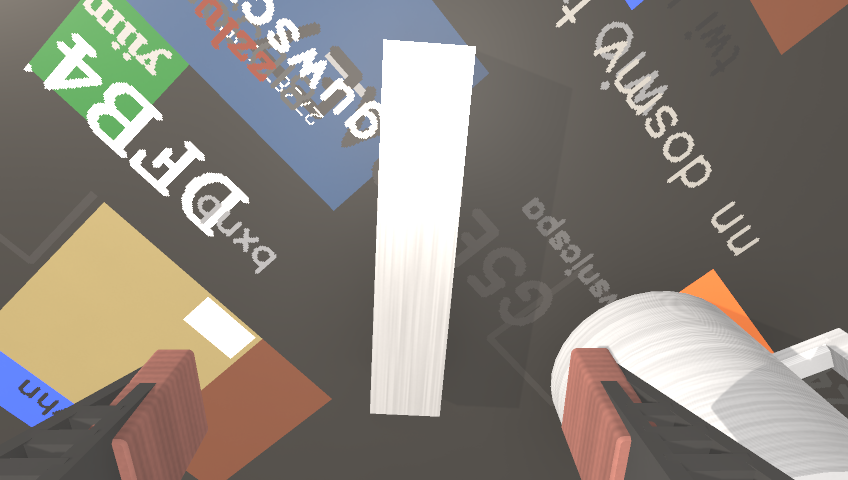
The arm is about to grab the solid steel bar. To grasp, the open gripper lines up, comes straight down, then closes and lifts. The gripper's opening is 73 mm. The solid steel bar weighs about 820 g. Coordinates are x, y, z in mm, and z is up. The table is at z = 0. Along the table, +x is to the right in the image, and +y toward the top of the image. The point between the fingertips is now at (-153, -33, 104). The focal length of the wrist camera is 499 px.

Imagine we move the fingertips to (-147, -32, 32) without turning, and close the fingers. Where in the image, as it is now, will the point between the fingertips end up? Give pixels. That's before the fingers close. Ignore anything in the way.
(415, 249)

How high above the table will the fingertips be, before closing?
32 mm

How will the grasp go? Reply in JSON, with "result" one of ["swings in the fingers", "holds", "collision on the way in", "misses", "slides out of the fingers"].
{"result": "misses"}

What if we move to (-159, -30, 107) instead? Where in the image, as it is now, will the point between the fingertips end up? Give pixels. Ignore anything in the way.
(355, 389)

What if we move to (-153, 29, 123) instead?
(360, 62)

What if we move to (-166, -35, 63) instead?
(350, 300)

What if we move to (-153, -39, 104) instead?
(385, 411)

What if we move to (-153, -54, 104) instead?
(387, 468)

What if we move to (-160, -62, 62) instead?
(372, 381)

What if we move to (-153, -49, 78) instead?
(392, 377)
